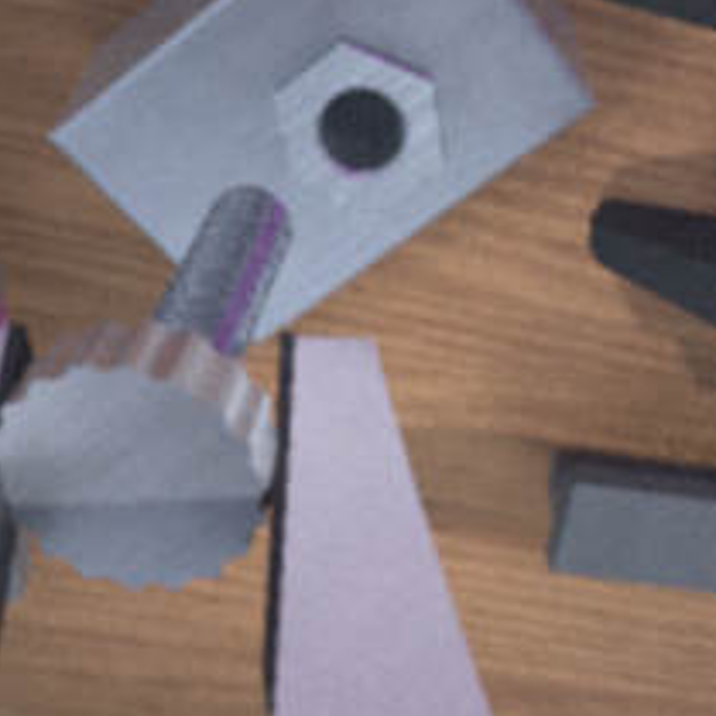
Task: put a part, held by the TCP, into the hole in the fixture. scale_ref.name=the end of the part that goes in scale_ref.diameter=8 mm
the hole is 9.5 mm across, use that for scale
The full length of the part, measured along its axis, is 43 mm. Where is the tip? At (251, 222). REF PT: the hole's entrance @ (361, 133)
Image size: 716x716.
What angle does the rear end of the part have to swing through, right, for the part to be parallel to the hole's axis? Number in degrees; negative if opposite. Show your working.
Tip at (251, 222)
30 mm back along its center line: (174, 386)
If it were straight, that would be at (214, 388)
The difference has a component of 39.4 px left
At about 13.38 px/mm, that's 39.4 / 13.38 = 2.9 mm
Its rear end leans asin(2.9 / 30) = 6° that way, so its tip points right
Answer: 6
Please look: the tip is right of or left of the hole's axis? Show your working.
Tip at (251, 222), hole at (361, 133)
Gap along the axis ≈ 23.5 mm
Pushed straight in, it lands at (273, 128)
Its miss has a component of 87.7 px left
Scale that way ≈ 9.46 px/mm
Offset = 87.7 / 9.46 = 9.3 mm
Answer: Left
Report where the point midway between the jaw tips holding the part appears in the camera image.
(160, 357)
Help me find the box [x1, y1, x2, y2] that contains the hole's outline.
[317, 90, 404, 174]
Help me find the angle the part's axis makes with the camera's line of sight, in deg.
28°
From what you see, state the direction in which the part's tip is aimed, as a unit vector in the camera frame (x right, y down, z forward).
[0.01, -0.59, 0.81]
